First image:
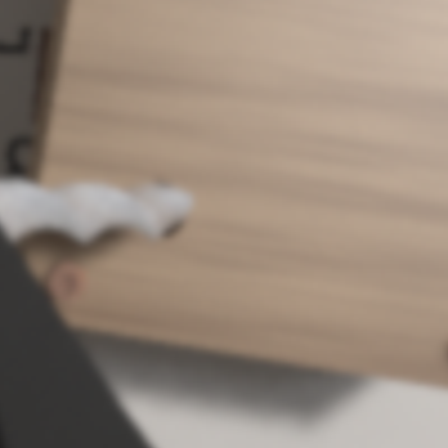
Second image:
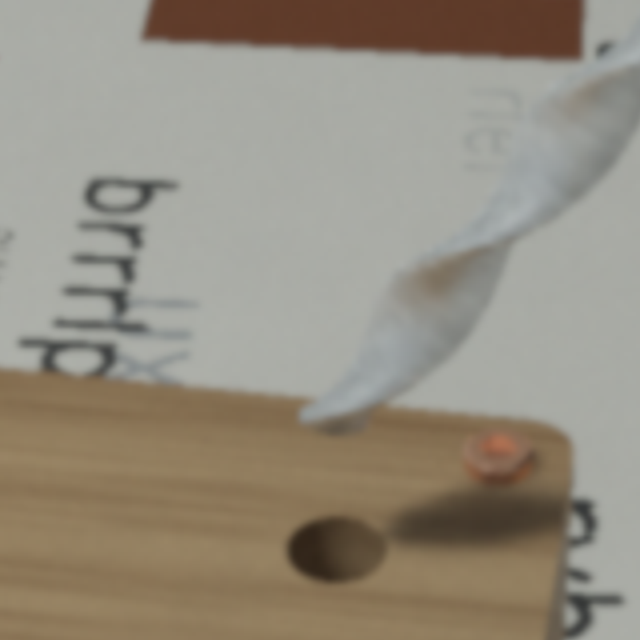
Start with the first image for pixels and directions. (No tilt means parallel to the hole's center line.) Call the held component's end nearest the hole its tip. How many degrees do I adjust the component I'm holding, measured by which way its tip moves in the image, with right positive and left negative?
-33°
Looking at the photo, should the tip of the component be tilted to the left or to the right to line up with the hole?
To the left.
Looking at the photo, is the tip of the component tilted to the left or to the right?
To the right.
